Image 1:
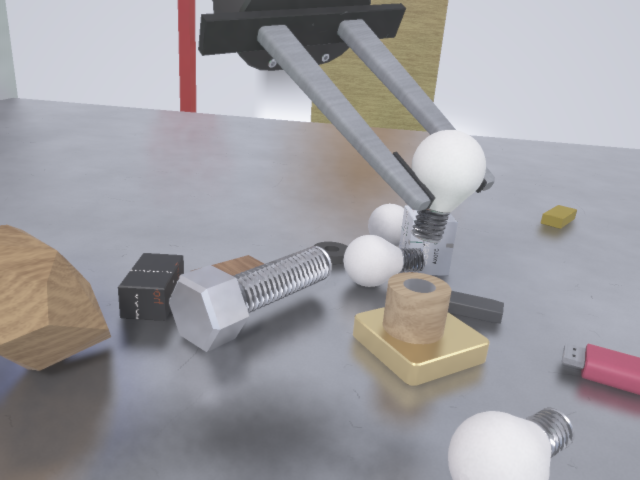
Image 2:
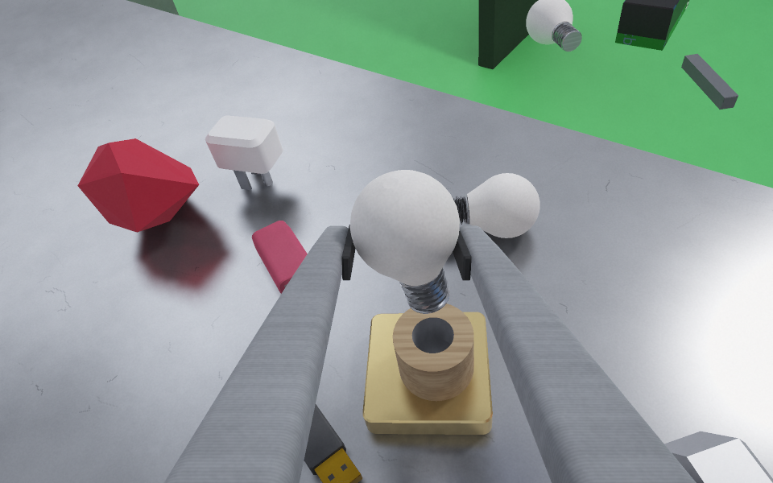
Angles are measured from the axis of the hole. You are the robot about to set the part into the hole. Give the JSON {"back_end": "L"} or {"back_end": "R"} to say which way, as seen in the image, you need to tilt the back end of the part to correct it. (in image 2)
{"back_end": "R"}
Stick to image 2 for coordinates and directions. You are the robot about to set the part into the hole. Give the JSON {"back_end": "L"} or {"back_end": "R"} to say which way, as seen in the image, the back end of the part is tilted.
{"back_end": "L"}
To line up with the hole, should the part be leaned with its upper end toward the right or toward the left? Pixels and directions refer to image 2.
Its upper end should be leaned toward the right.
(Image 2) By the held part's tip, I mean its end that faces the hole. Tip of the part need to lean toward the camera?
No
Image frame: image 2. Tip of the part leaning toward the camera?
Yes
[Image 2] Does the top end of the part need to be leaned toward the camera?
Yes
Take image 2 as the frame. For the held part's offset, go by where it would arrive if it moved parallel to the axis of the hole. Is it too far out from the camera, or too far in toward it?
Too far in toward the camera, 0.7 mm.
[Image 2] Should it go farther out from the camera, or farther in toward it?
Farther out from the camera, 0.7 mm.
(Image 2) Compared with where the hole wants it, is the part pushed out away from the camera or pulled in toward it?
Pulled in
